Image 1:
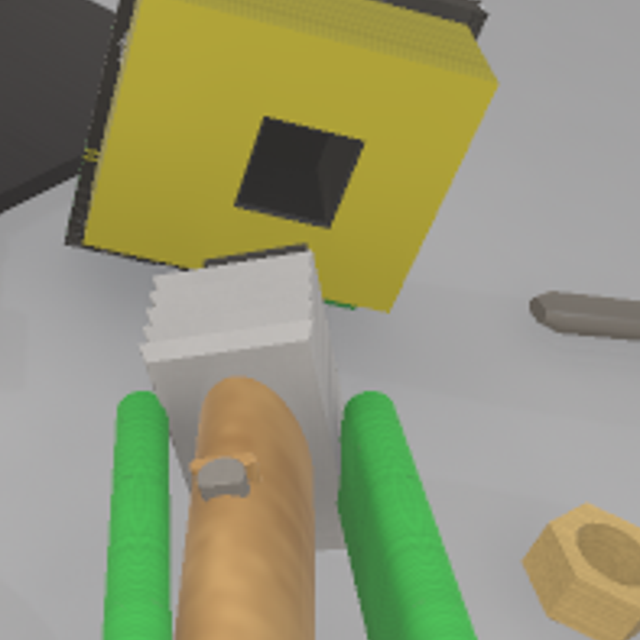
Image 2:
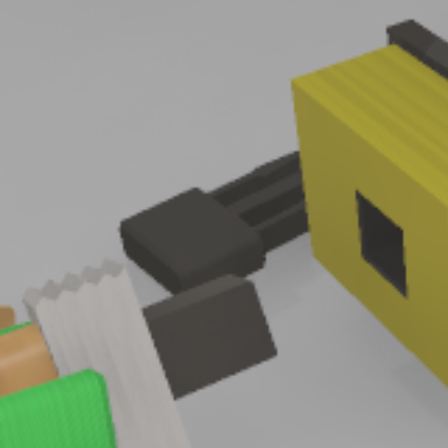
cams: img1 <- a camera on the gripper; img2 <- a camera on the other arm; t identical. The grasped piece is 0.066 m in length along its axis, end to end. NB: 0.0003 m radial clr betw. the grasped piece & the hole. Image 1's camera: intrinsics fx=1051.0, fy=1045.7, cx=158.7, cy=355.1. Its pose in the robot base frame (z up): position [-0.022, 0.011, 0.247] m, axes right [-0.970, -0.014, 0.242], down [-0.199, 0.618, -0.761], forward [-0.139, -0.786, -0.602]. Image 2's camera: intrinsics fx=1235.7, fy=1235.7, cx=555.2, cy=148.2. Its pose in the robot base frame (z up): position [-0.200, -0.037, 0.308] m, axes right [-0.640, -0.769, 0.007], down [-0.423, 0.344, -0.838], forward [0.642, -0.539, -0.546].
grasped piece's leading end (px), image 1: [265, 291]
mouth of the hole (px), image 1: [297, 174]
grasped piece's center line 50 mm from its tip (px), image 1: [249, 609]
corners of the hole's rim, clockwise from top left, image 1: [266, 120], [360, 143], [327, 225], [238, 204]
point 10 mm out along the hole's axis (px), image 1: [303, 210]
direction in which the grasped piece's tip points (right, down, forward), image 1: [0.11, -0.62, 0.78]
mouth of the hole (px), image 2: [381, 244]
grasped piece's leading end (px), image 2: [254, 313]
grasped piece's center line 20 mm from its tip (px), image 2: [133, 363]
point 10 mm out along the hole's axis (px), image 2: [328, 267]
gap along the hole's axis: 22 mm
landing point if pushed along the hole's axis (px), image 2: [371, 260]
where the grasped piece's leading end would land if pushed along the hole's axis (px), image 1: [257, 204]
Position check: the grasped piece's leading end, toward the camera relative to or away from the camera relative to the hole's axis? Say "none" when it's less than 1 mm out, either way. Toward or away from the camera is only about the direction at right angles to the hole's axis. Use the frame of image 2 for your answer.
away
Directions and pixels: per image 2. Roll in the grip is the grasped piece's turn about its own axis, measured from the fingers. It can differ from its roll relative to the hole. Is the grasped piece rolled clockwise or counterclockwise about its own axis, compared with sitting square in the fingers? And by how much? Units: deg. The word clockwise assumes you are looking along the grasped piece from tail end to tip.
counterclockwise, 15°
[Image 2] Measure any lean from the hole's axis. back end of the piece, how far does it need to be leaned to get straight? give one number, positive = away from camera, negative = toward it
-4°
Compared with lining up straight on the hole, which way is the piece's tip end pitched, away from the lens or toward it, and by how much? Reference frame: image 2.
Toward the lens, 4°
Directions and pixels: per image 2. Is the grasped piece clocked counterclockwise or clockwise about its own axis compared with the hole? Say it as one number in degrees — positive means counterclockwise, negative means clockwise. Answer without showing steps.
+29
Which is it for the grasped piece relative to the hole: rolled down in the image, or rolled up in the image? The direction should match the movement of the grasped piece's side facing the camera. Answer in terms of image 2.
up
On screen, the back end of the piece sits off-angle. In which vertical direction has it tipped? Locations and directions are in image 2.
Up
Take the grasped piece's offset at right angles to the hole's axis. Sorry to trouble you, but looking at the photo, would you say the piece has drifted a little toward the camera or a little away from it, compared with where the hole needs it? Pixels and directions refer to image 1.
away
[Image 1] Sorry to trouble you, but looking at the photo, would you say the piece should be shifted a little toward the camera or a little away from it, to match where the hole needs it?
toward
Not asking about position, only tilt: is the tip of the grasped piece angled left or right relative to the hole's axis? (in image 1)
right
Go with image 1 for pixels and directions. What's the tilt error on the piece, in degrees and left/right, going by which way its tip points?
4° right
